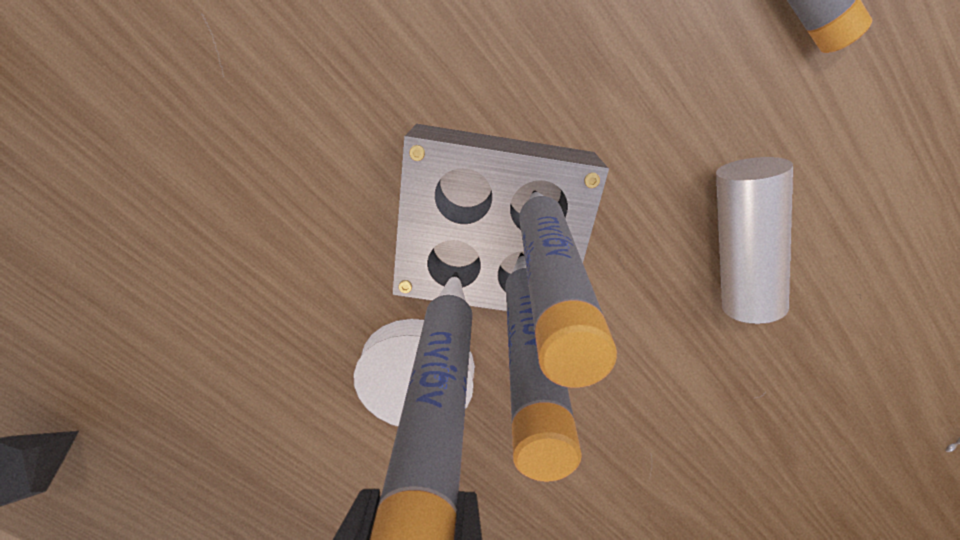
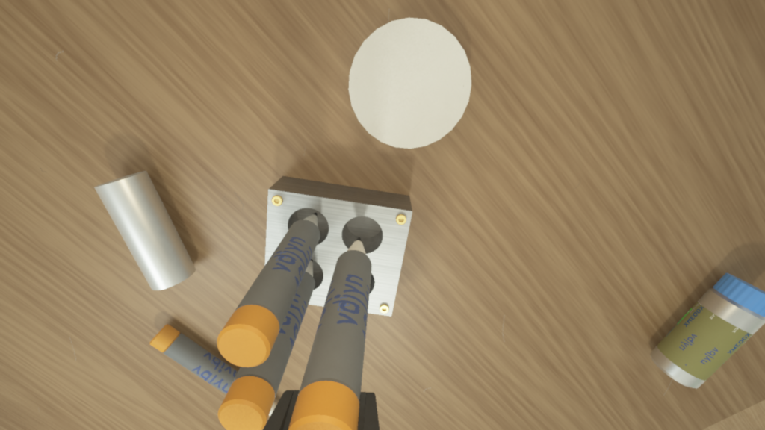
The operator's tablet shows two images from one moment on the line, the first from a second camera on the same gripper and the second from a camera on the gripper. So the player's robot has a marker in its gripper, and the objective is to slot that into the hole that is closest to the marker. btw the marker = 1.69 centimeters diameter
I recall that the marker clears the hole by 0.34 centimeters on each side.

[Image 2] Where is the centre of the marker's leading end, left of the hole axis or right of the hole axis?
Left
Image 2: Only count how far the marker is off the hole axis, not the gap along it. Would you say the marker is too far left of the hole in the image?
Yes
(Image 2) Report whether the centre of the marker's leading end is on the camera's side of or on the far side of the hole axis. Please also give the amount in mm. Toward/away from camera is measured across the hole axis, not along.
0.6 mm to the camera's side
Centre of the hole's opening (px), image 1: (453, 265)
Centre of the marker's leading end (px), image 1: (455, 273)
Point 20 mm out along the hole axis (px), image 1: (450, 287)
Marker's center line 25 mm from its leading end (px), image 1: (451, 304)
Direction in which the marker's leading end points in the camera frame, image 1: [0.03, -0.46, 0.89]
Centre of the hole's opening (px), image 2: (362, 235)
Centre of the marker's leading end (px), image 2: (359, 238)
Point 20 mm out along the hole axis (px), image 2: (359, 250)
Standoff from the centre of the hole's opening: 6.4 mm
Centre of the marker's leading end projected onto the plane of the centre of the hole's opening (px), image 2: (359, 234)
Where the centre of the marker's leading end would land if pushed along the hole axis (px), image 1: (457, 266)
